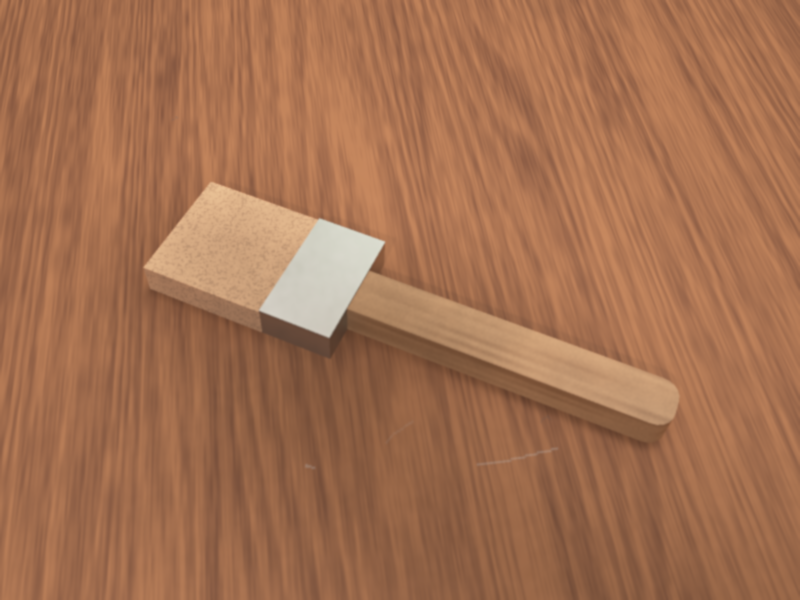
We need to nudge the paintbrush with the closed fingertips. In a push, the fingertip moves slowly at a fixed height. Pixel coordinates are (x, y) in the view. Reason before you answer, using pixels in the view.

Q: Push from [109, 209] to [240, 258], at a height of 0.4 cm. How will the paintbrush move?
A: Center of mass: [362, 301]
The line of the push goes through the center of mass.
That leaves almost no lever to turn it.
Answer: It slides along with almost no turn.
